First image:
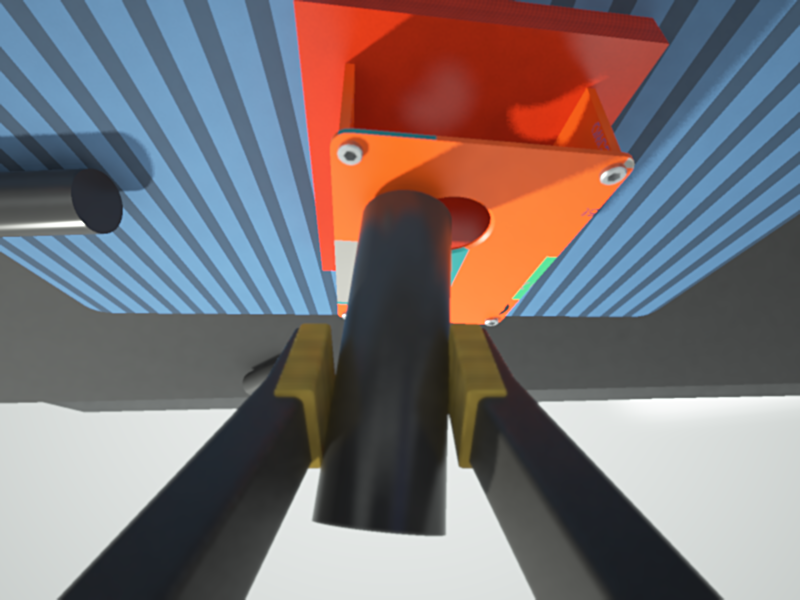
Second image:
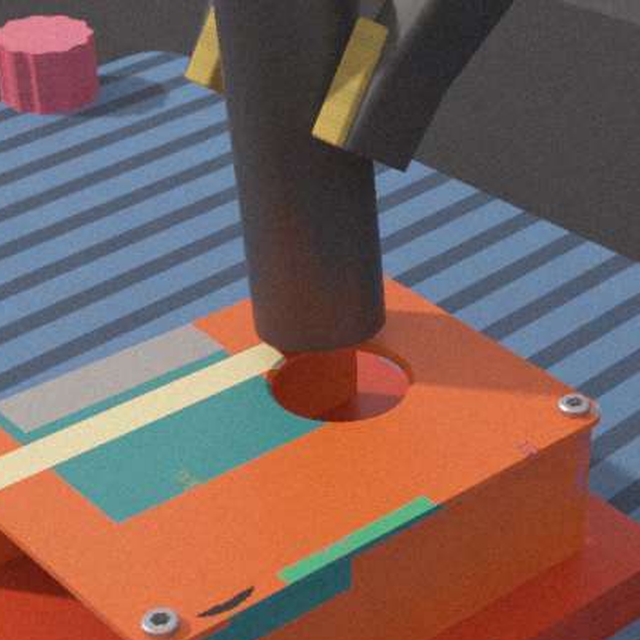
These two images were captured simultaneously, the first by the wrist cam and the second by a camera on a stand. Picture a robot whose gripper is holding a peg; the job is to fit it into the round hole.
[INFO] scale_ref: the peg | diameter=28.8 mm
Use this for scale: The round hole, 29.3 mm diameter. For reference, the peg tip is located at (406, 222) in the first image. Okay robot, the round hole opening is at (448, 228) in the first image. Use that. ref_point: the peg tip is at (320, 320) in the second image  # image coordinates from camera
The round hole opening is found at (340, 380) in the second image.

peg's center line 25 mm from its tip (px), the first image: (400, 290)
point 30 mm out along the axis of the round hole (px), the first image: (455, 305)
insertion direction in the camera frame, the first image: [0.00, -0.88, 0.47]
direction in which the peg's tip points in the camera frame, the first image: [0.09, -0.88, 0.47]
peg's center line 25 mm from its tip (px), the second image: (309, 215)
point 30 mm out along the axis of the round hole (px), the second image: (336, 256)
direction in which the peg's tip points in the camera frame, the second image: [0.02, 0.86, 0.51]
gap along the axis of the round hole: 5 mm
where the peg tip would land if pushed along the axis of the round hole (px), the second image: (321, 338)
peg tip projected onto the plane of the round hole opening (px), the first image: (406, 211)
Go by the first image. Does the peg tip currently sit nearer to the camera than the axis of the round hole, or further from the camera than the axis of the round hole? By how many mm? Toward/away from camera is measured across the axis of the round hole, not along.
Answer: 10 mm nearer
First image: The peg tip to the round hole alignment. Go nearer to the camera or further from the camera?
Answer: further
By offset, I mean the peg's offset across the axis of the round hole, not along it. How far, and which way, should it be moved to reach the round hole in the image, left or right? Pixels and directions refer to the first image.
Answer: 14 mm right
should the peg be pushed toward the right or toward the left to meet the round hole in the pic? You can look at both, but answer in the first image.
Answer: toward the right
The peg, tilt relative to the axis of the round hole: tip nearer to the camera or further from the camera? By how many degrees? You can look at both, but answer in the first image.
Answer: 1 degree further
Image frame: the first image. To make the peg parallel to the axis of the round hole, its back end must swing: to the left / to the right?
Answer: right
